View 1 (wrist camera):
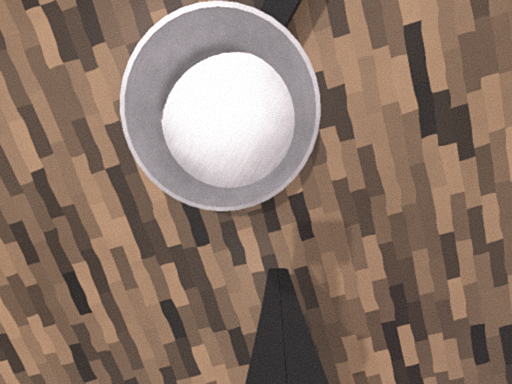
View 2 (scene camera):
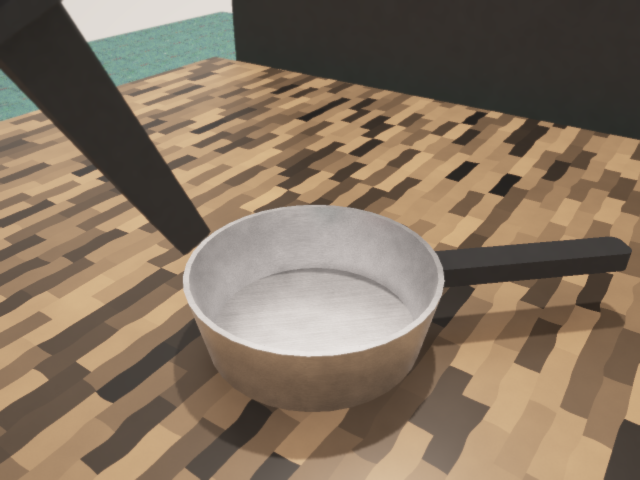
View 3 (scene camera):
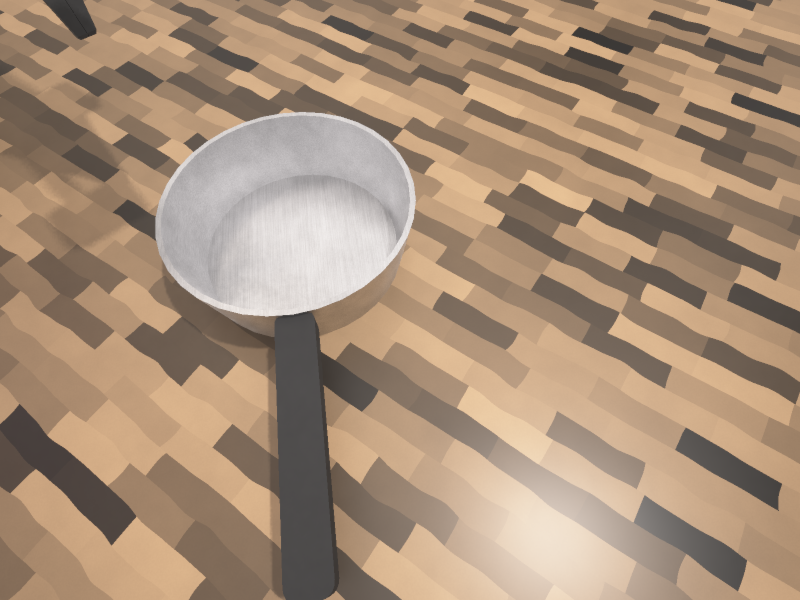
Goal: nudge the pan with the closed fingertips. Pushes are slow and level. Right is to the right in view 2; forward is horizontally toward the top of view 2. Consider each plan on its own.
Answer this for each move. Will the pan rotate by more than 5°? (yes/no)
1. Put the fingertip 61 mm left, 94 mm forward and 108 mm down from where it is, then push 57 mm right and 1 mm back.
no
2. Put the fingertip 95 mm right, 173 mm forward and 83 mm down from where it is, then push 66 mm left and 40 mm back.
yes
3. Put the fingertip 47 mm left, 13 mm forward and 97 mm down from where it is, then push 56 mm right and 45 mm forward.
no
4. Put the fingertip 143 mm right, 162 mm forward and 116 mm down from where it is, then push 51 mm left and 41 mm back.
no
